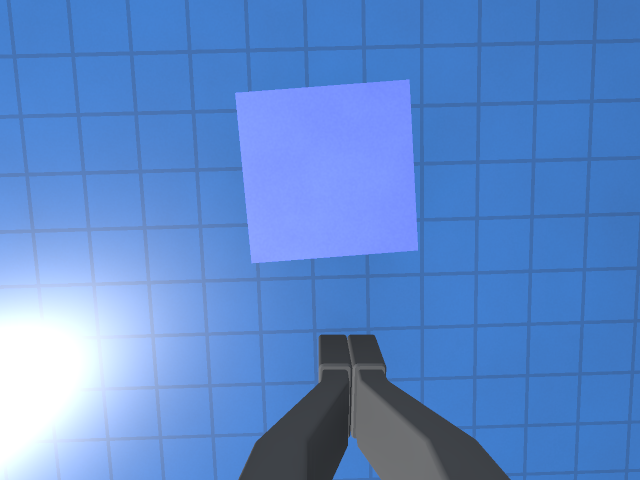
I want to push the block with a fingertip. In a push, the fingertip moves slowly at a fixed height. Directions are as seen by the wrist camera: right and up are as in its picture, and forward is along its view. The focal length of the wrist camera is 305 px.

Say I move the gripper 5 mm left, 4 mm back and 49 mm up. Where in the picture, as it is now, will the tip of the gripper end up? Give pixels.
(331, 224)

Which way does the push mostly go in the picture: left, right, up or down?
up

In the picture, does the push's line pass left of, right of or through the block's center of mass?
Through it

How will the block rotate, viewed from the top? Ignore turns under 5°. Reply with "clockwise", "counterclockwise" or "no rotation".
no rotation

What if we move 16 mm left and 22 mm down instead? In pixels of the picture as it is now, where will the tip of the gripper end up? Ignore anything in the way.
(298, 429)

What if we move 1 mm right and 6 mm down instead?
(349, 383)

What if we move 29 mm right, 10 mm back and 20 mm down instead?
(444, 444)

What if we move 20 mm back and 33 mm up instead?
(352, 278)
